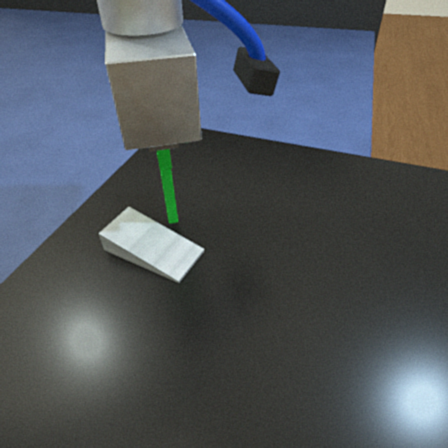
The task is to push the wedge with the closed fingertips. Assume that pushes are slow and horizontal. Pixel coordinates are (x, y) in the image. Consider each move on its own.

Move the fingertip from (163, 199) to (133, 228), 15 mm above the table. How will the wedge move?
It slides, and turns counterclockwise by about 25° (seen from above).

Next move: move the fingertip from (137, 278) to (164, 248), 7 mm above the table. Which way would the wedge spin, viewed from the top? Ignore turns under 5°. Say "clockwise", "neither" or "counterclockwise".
counterclockwise

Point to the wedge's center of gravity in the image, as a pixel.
(143, 241)

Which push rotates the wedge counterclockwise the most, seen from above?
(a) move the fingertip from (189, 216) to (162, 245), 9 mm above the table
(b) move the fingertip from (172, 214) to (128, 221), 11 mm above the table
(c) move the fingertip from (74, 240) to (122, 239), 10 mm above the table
(b)
